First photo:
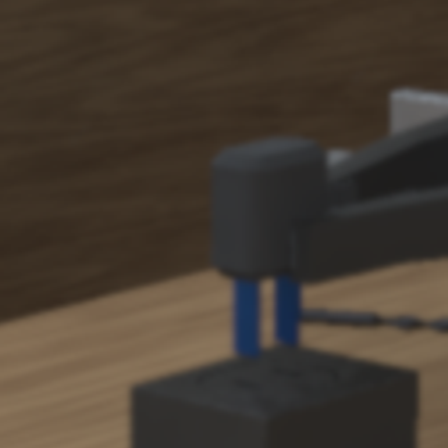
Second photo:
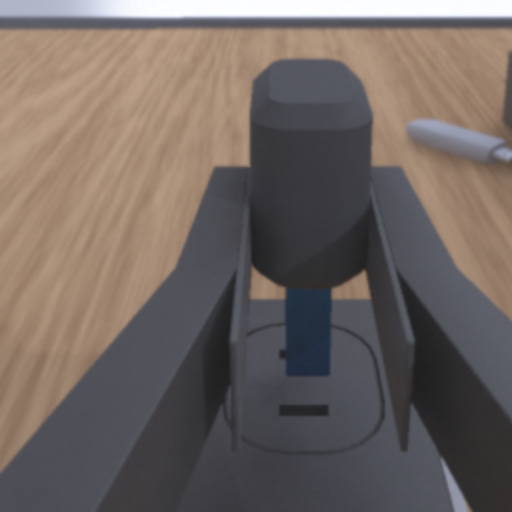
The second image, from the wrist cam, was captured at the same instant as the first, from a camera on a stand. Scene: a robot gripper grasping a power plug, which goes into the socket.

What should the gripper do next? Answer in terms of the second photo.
It's lined up and straight, so slide it straight in.
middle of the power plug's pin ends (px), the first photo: (266, 349)
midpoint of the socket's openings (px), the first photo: (267, 379)
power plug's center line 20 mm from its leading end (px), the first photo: (268, 254)
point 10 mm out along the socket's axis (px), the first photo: (268, 332)
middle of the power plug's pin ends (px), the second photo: (306, 346)
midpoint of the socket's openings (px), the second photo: (302, 380)
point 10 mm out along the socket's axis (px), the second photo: (303, 324)
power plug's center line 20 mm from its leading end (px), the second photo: (307, 227)
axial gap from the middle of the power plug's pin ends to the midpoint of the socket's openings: 6.2 mm
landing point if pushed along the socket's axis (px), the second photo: (305, 380)
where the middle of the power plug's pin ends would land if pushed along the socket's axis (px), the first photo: (266, 378)
